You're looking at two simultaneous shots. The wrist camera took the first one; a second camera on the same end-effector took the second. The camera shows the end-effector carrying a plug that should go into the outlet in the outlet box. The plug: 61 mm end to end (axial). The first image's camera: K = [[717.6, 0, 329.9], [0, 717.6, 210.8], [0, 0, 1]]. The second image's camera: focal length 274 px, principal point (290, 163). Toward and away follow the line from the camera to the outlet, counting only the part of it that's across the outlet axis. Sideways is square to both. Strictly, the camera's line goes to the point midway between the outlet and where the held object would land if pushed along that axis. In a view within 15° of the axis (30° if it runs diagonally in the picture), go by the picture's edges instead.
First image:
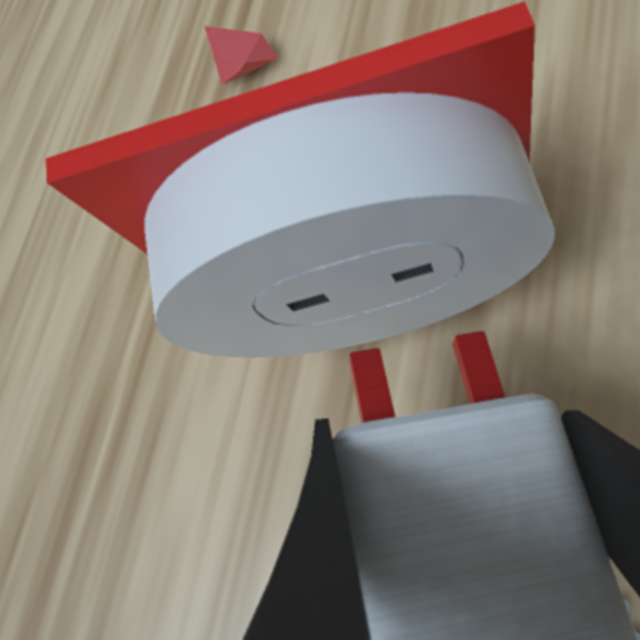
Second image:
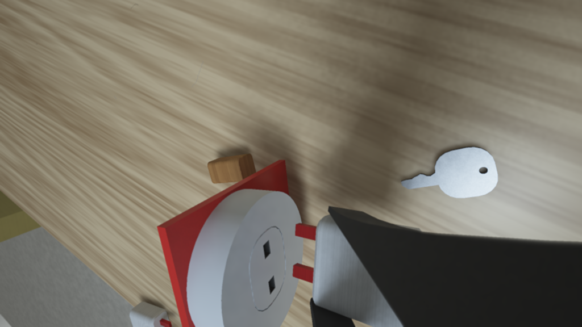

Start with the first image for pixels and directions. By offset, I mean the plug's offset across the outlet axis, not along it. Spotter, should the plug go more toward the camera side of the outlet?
Yes
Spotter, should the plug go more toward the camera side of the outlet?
Yes
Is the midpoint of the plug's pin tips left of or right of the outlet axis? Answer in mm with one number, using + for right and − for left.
8.2
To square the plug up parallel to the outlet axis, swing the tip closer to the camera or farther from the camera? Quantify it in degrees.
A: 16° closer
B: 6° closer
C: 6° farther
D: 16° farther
B
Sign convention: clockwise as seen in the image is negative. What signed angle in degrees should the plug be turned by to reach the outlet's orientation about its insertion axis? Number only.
17
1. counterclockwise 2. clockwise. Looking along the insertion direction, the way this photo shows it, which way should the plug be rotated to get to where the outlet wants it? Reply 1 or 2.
1
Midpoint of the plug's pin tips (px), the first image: (416, 343)
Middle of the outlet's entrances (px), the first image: (360, 288)
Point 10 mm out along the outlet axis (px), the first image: (371, 335)
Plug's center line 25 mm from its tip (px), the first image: (448, 468)
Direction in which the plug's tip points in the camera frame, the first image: [-0.18, -0.84, 0.52]
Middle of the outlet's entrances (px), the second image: (269, 267)
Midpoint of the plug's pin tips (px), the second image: (295, 249)
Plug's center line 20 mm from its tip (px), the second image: (329, 258)
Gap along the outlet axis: 11.6 mm
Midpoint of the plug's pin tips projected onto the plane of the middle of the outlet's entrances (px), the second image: (276, 245)
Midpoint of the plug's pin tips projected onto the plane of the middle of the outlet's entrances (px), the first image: (401, 291)
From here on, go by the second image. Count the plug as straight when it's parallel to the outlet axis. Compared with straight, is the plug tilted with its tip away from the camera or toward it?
It's tilted with its tip away from the camera.
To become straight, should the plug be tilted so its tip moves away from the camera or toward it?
It should be tilted so its tip moves toward the camera.
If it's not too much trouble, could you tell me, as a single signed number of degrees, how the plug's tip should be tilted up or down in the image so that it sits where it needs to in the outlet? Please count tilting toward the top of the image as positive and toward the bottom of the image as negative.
-4°
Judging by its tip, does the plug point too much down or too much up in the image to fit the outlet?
up
